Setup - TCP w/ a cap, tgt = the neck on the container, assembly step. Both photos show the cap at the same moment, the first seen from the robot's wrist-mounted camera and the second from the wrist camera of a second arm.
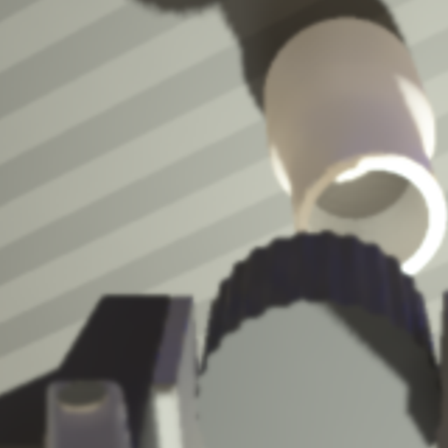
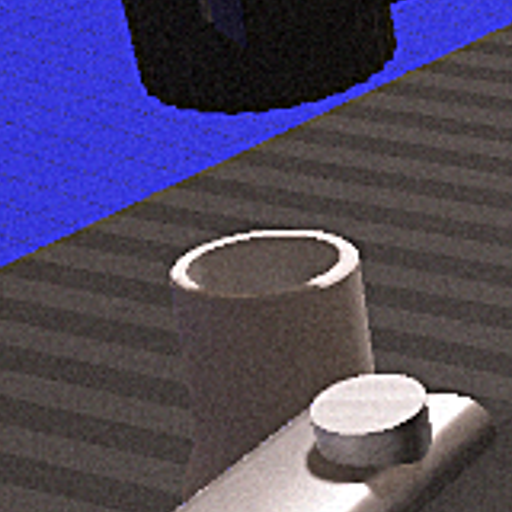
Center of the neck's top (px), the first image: x=369, y=224
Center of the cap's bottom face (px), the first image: x=317, y=332
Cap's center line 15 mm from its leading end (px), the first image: x=318, y=395
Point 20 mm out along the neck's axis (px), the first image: x=386, y=298
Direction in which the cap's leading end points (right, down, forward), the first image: [0.06, -0.54, 0.84]
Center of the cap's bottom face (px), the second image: x=270, y=60
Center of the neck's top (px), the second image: x=264, y=262
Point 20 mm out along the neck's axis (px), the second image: x=238, y=99
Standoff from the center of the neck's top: 26.7 mm
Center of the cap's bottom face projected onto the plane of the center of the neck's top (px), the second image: x=303, y=284
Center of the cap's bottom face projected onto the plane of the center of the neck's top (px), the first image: x=304, y=229
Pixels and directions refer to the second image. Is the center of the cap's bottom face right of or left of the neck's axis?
Right
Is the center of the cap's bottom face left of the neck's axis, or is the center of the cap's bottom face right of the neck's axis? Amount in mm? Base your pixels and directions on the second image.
Right, 4.0 mm
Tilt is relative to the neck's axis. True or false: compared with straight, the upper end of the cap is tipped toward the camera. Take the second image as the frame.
True
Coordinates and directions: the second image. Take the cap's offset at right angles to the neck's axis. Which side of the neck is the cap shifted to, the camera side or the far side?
The camera side, 8.5 mm.
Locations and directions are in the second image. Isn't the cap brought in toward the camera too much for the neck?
Yes
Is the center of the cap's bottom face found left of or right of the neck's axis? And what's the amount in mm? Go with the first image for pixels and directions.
Left, 9.3 mm
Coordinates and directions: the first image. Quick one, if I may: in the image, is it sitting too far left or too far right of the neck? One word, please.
left
